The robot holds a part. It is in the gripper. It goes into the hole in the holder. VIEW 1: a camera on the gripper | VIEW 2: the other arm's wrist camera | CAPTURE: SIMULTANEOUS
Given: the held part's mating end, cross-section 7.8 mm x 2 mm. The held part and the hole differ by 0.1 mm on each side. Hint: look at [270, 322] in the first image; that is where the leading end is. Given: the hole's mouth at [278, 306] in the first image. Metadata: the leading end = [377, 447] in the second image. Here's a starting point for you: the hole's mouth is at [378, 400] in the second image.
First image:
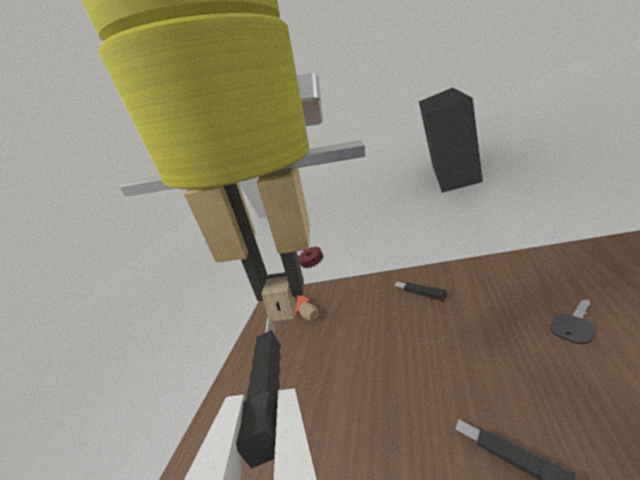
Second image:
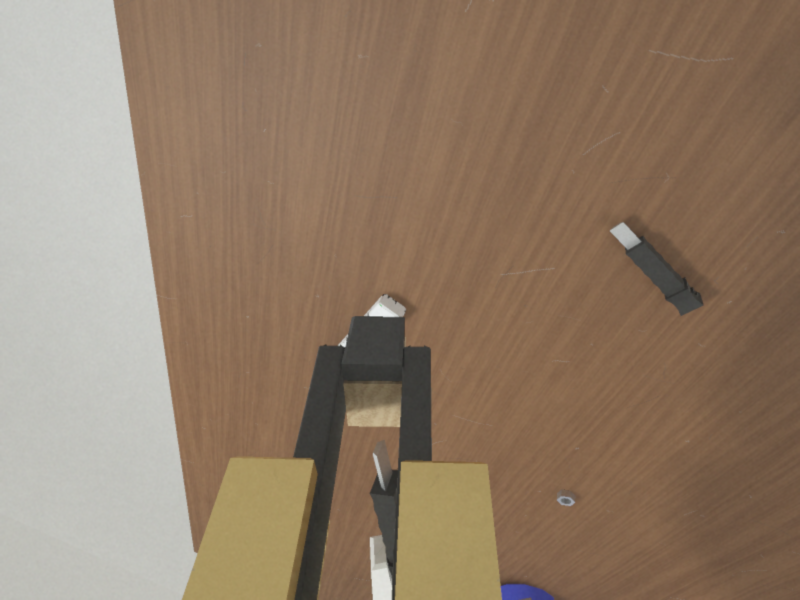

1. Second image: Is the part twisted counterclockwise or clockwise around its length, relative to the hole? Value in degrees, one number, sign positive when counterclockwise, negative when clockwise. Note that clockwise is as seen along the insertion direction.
+13
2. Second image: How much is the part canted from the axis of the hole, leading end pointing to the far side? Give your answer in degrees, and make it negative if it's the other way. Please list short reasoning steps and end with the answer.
Leading end at [377, 447]
30 mm back along its center line: [393, 511]
If it were straight, that would be at [381, 507]
The difference has a component of 6.5 px to the near side
At about 2.57 px/mm, that's 6.5 / 2.57 = 2.5 mm
Its rear end leans asin(2.5 / 30) = 5° that way, so its leading end points to the far side
=> +5
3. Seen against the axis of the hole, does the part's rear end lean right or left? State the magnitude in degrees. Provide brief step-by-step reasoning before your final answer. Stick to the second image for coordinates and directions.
Leading end at [377, 447]
30 mm back along its center line: [393, 511]
If it were straight, that would be at [381, 507]
The difference has a component of 11.8 px right
At about 2.88 px/mm, that's 11.8 / 2.88 = 4.1 mm
Its rear end leans asin(4.1 / 30) = 8° that way, so its leading end points left
=> Right, 8°
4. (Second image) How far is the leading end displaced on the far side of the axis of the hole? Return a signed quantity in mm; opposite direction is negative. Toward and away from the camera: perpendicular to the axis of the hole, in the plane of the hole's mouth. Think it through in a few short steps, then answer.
The second image: leading end at [377, 447], hole at [378, 400]
The first image: leading end at [270, 322], hole at [278, 306]
Let g be the gap along the axis, d the offset away from the second image's camera, and s the offset to the right in the second image
s ≈ -1.2 mm
In the second image it looks 14.6 mm out along the axis: 0.73 g - 0.68 d = 14.6
In the first image it looks 9.2 mm out along the axis: 0.62 g + 0.75 d - 0.23 s = 9.2
Solving: g = 17.6 mm, d = -2.6 mm
=> -2.6
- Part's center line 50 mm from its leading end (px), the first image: [262, 405]
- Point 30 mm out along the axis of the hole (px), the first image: [268, 343]
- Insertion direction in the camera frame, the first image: [0.01, -0.39, 0.92]
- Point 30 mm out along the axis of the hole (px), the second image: [382, 466]
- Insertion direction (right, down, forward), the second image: [-0.02, -0.85, -0.52]
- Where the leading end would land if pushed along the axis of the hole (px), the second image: [375, 406]
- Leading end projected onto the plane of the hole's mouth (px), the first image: [275, 303]
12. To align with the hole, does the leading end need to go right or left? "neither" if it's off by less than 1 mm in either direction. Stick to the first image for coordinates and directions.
Right
